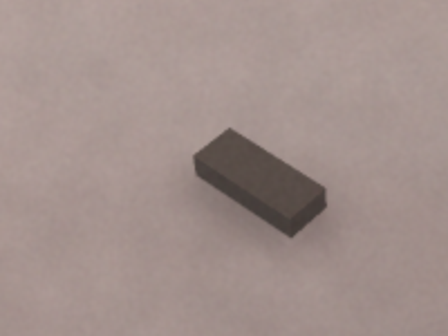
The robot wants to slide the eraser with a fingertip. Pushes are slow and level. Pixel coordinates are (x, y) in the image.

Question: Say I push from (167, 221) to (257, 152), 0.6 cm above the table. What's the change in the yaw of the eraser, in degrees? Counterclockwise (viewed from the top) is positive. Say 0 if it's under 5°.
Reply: -57
